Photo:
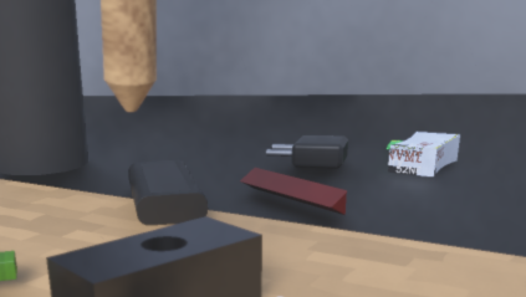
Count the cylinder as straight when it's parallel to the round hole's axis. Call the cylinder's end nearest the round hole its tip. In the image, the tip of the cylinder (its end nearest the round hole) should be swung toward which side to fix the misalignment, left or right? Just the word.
right
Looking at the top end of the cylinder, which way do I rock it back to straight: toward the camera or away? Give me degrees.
Away from the camera, 8°
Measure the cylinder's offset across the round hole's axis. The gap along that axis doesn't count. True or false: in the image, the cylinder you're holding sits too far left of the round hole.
True
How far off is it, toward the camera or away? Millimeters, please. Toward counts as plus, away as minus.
+11.5 mm
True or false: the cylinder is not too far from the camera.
True
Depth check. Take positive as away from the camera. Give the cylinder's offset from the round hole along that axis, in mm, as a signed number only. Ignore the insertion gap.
-11.5
